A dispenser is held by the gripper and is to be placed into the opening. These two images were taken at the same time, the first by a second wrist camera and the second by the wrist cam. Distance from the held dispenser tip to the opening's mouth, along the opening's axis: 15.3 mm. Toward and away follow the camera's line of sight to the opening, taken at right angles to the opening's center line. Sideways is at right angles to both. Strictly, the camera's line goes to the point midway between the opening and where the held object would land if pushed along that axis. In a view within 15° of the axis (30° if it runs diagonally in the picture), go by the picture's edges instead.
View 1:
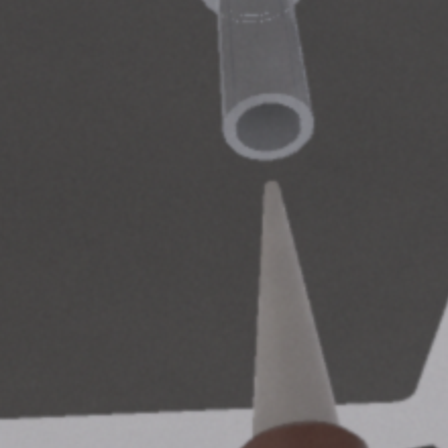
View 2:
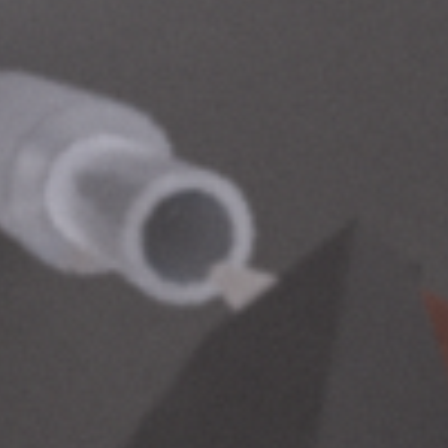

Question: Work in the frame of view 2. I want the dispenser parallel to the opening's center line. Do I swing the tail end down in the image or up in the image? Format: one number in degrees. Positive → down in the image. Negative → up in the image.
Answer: -1

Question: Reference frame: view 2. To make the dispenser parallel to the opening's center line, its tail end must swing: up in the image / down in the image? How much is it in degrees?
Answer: 1° up
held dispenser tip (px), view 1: [271, 186]
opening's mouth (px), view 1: [268, 127]
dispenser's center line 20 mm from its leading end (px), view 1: [282, 289]
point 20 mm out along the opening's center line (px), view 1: [278, 215]
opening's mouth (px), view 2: [188, 236]
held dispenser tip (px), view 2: [219, 273]
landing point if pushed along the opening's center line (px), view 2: [181, 251]
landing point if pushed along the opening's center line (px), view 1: [264, 120]

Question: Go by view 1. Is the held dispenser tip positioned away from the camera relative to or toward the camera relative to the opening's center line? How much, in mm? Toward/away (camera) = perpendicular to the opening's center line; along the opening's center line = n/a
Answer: 1.8 mm toward

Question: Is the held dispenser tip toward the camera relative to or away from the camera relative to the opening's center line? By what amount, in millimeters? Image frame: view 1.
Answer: 1.8 mm toward

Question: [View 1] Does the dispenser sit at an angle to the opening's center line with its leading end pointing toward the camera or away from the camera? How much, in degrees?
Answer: 1° away

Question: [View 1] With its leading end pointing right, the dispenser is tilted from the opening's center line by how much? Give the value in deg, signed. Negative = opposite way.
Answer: 0
